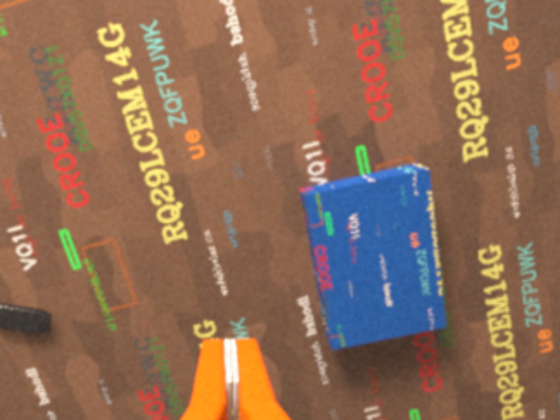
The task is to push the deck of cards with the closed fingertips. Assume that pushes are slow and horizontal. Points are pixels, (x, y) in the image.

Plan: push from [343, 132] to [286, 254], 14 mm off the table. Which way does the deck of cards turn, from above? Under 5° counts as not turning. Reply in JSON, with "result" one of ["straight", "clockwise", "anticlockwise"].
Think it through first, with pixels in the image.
In the image, it goes mostly down.
The center of mass is at [373, 258].
The push's line passes left of the center of mass.
Pushing down, left of the center of mass, turns it counterclockwise.
Answer: {"result": "anticlockwise"}
